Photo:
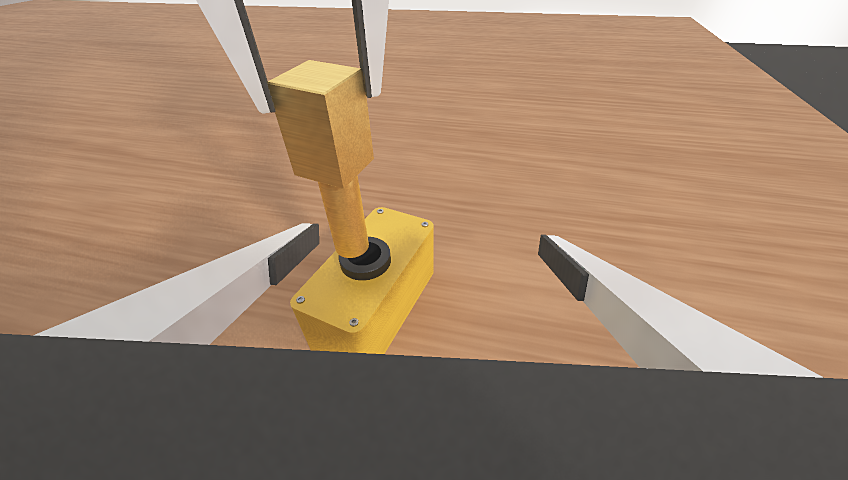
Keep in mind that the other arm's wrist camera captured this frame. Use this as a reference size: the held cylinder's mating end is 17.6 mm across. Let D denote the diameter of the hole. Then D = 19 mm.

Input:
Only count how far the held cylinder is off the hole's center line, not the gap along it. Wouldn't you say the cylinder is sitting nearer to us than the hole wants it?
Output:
Yes
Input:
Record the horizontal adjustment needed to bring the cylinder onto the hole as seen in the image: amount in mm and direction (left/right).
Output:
5.6 mm right
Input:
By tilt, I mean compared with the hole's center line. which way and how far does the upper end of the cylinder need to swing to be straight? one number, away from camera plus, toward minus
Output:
+2°
